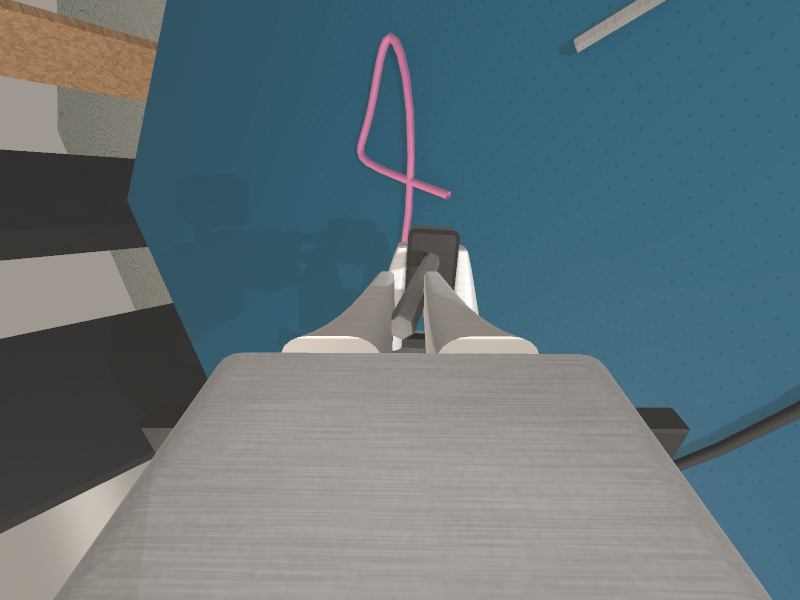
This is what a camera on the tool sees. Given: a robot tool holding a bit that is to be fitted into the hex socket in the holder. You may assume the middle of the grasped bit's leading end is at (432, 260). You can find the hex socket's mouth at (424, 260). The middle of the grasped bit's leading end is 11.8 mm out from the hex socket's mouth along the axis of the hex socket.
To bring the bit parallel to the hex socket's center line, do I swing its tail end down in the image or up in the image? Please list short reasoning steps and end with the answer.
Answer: Leading end at (432, 260)
50 mm back along its center line: (415, 296)
If it were straight, that would be at (441, 291)
The difference has a component of 6.1 px down in the image
At about 2.82 px/mm, that's 6.1 / 2.82 = 2.2 mm
Its tail end leans asin(2.2 / 50) = 3° that way, so its leading end points up in the image
Answer: up

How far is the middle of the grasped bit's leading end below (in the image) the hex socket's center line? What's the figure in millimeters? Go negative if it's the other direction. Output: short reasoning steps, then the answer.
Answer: Leading end at (432, 260), hex socket at (424, 260)
Gap along the axis ≈ 11.8 mm
Pushed straight in, it lands at (430, 255)
Its miss has a component of 4.9 px up in the image
Scale that way ≈ 1.95 px/mm
Offset = 4.9 / 1.95 = 2.5 mm
Answer: -2.5

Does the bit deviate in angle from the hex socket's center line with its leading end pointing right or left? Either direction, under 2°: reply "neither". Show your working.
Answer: Leading end at (432, 260)
50 mm back along its center line: (415, 296)
If it were straight, that would be at (441, 291)
The difference has a component of 25.6 px left
At about 2.96 px/mm, that's 25.6 / 2.96 = 8.6 mm
Its tail end leans asin(8.6 / 50) = 10° that way, so its leading end points right
Answer: right

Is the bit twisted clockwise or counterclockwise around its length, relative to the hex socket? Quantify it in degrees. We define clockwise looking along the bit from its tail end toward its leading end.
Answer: 11° counterclockwise

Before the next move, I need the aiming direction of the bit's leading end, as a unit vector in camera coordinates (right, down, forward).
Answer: [0.20, -0.35, 0.92]
